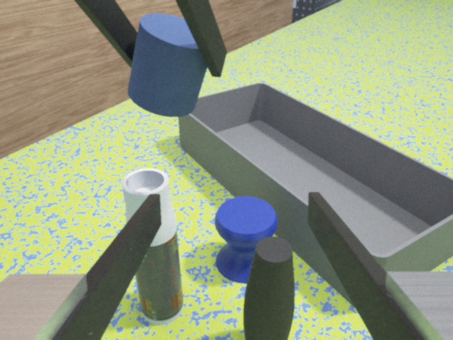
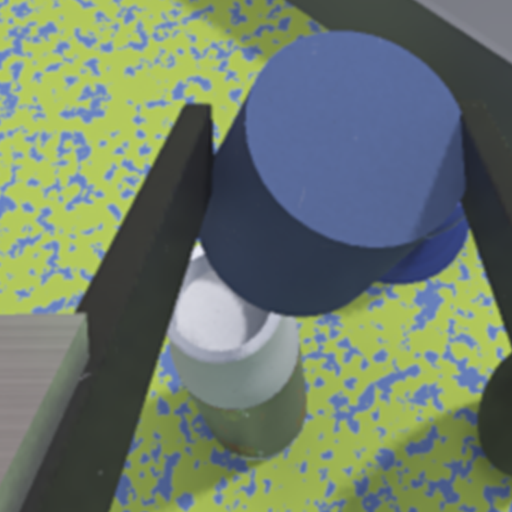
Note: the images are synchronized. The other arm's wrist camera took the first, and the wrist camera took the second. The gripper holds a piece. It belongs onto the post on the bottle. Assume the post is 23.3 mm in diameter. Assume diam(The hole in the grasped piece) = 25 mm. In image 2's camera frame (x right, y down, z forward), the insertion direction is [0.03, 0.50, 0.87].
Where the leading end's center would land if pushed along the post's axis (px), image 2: [302, 311]
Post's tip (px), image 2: [220, 299]

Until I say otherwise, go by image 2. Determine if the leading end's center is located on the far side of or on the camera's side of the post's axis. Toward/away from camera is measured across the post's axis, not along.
Camera's side

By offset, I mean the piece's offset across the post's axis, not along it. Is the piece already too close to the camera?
Yes
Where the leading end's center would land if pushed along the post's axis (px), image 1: [170, 188]

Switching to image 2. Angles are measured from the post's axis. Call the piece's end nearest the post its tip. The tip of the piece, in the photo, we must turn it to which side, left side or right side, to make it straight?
right

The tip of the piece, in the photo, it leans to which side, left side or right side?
left
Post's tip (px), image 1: [145, 180]
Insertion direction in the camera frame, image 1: [0.00, 0.83, 0.56]
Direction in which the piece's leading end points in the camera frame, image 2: [-0.29, 0.48, 0.83]
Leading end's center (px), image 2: [292, 219]
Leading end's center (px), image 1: [162, 97]
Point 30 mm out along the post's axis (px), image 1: [137, 127]
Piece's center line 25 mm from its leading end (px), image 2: [348, 149]
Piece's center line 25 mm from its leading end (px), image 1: [175, 42]
